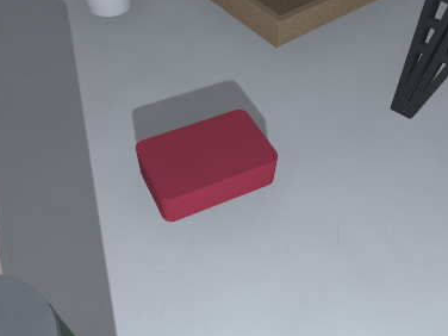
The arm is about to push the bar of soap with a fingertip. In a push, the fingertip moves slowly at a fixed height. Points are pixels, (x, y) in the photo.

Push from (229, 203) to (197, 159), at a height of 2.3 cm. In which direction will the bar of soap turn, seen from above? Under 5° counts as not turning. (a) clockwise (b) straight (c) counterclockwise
a
